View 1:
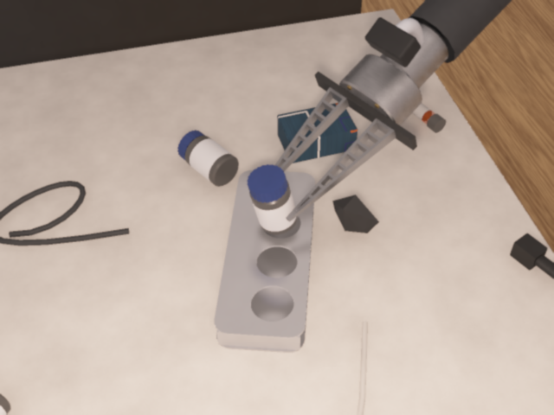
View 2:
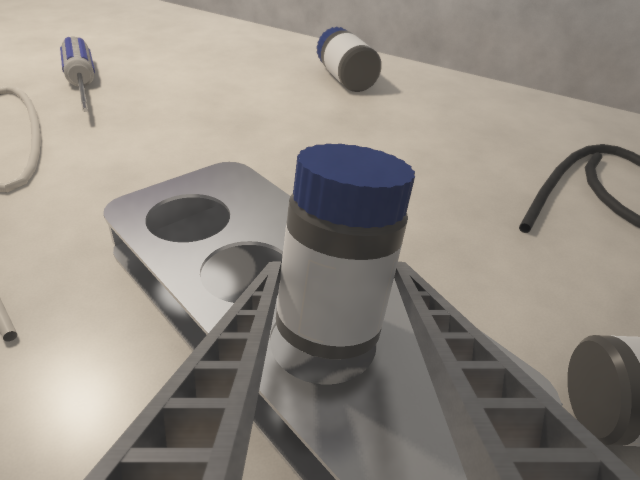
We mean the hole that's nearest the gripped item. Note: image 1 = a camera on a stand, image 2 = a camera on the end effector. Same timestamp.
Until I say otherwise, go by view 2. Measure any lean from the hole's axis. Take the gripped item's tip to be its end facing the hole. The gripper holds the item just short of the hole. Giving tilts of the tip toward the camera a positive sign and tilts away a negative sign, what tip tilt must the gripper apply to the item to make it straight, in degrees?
-10°
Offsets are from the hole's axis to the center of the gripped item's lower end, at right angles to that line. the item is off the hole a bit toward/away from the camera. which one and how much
away, 1.7 mm
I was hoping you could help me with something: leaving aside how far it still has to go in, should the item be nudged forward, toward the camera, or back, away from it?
forward
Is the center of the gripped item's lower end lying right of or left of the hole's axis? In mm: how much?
Right, 1.0 mm
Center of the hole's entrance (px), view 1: (281, 223)
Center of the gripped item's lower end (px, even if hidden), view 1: (279, 220)
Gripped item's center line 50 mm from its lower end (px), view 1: (268, 186)
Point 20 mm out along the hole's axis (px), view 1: (280, 209)
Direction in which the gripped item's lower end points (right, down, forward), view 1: [0.19, 0.62, 0.76]
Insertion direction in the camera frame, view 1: [0.02, 0.67, 0.74]
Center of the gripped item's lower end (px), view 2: (327, 327)
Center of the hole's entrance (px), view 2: (323, 339)
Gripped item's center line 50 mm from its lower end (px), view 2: (350, 195)
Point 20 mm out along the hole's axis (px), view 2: (327, 298)
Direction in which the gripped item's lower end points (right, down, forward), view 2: [-0.13, 0.87, 0.48]
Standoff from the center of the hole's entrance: 4.6 mm
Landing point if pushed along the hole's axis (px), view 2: (326, 336)
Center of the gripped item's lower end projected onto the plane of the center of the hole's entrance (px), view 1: (279, 223)
